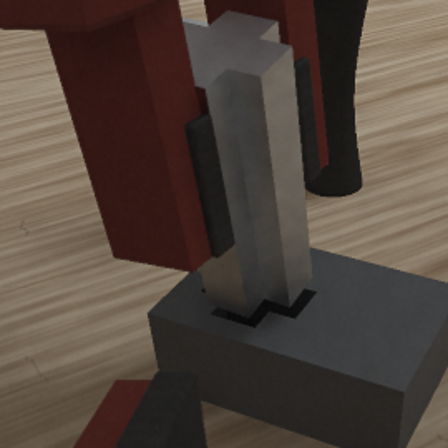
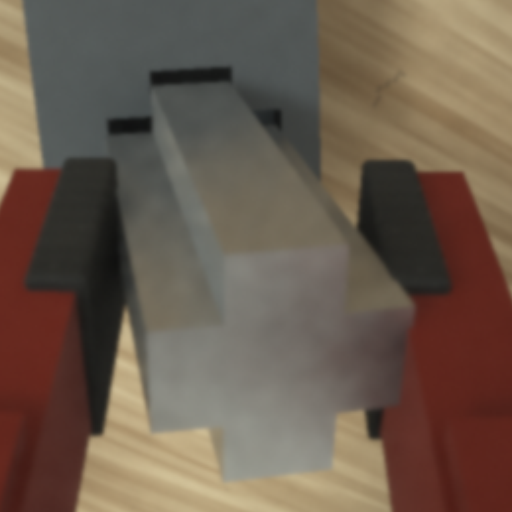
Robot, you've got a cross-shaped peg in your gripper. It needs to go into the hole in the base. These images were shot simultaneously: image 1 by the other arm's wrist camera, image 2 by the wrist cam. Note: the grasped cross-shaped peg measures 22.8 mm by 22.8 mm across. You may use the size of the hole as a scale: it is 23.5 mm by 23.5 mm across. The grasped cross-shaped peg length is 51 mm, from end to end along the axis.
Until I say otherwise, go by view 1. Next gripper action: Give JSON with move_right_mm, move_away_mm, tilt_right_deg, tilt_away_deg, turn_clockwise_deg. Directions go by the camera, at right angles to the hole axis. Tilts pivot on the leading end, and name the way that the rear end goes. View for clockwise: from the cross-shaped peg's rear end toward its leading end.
{"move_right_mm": 0.4, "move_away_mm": -0.9, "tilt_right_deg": 4, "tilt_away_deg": 9, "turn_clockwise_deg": -3}
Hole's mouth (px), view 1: (258, 291)
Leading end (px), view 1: (256, 276)
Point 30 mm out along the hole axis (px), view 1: (250, 163)
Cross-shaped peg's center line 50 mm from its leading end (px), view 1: (218, 53)
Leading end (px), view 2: (191, 166)
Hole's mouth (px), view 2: (196, 151)
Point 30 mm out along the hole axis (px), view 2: (193, 250)
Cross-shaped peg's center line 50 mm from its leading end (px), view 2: (280, 365)
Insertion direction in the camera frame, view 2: [0.03, -0.40, 0.92]
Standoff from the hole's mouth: 3.3 mm
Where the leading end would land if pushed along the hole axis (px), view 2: (192, 157)
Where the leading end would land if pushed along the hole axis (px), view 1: (256, 289)
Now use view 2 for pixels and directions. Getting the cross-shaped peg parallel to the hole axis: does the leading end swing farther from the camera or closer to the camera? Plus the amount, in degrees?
Closer, 2°
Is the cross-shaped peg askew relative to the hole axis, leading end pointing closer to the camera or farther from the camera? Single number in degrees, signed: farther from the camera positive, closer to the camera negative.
2
